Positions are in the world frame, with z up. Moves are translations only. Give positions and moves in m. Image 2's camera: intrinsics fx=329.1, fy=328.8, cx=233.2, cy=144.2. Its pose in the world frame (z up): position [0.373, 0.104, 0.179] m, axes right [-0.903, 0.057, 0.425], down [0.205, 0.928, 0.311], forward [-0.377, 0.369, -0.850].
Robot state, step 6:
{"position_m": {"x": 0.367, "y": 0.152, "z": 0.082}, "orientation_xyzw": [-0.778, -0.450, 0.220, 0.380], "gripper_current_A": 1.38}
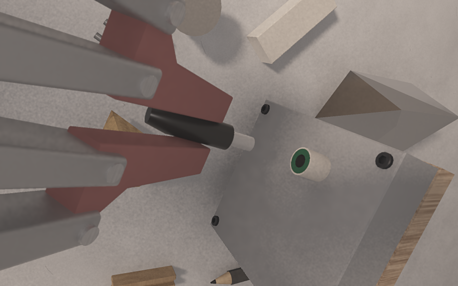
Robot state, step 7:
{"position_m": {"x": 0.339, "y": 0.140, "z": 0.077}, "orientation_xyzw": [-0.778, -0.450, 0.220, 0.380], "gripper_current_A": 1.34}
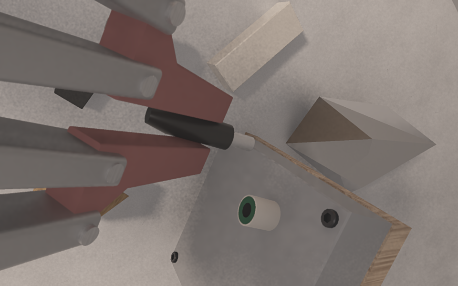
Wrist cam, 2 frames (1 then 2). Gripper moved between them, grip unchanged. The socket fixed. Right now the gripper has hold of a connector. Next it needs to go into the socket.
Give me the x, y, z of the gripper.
{"x": 0.339, "y": 0.140, "z": 0.077}
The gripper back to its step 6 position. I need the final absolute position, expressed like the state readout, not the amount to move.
{"x": 0.367, "y": 0.152, "z": 0.082}
